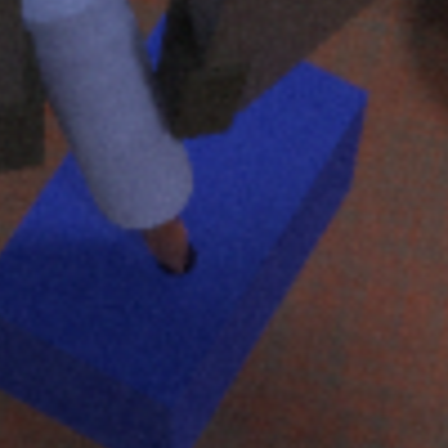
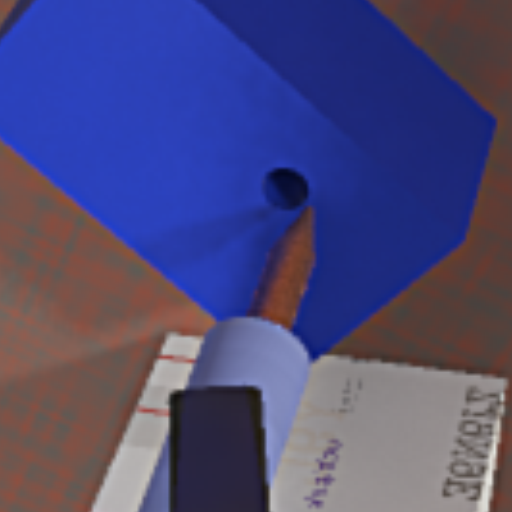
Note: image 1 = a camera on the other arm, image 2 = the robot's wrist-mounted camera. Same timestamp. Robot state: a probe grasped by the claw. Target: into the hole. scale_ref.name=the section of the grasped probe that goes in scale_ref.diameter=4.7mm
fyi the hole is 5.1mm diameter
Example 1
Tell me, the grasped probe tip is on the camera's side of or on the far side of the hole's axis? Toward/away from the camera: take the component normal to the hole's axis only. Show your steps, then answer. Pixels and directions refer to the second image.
The second image: leading end at (309, 208), hole at (285, 188)
The first image: leading end at (180, 270), hole at (176, 257)
Let g be the gap along the axis, d the offset away from the second image's camera, and s the offset to the right in the second image
s ≈ 3.1 mm
In the second image it looks 0.9 mm out along the axis: 0.55 g + 0.83 d - 0.01 s = 0.9
In the first image it looks 0.5 mm across the axis (right is positive): -1.0 d - 0.09 s = 0.5
Solving: g = 2.9 mm, d = -0.8 mm
=> camera's side
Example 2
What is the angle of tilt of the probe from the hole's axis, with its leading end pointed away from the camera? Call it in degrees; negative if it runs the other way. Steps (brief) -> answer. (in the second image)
If it were straight, the probe would be seen about 34° from end-on
It's seen about 45° from end-on
Its rear end leans 45 - 34 = 11° away from the camera, so its leading end points towards the camera
=> -11
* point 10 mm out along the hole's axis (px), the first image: (177, 218)
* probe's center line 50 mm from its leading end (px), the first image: (81, 40)
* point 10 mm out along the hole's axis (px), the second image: (264, 240)
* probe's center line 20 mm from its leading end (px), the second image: (259, 347)
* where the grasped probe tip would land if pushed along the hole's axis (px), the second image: (315, 193)
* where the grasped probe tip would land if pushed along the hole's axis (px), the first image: (180, 281)
